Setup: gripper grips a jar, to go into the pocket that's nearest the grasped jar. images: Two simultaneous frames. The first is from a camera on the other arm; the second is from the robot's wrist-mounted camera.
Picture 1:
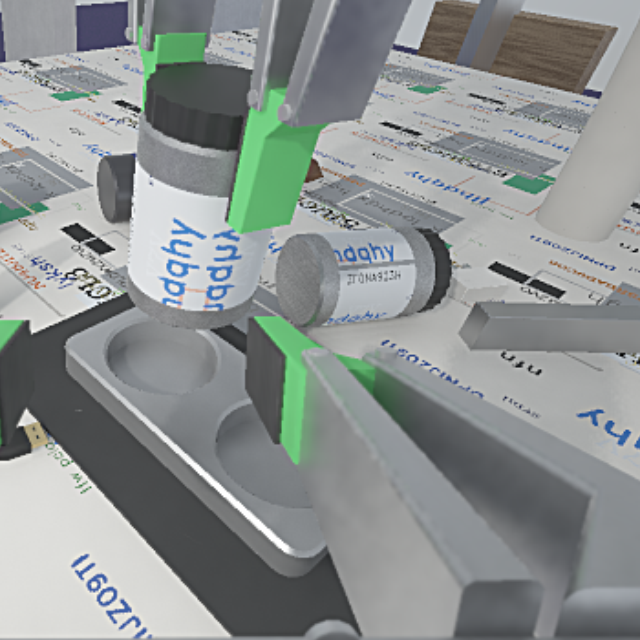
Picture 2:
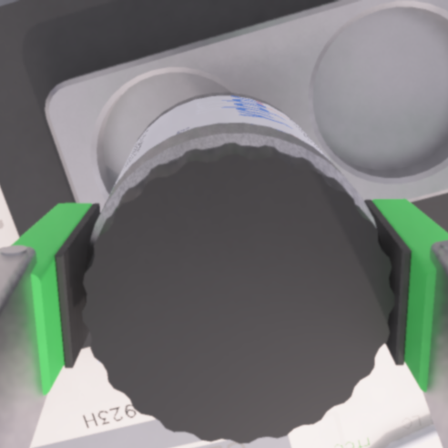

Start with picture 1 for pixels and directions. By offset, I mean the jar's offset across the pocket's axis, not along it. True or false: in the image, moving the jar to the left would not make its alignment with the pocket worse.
True
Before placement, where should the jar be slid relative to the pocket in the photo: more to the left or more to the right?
It should be slid more to the left.
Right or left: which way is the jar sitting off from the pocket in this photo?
right
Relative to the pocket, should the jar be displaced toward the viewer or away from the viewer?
Away from the viewer
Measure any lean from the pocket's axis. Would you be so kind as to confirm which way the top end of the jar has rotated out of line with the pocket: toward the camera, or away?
Toward
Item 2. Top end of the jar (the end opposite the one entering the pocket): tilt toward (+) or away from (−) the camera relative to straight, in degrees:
2°
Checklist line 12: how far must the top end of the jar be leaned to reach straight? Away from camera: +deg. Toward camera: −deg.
2°
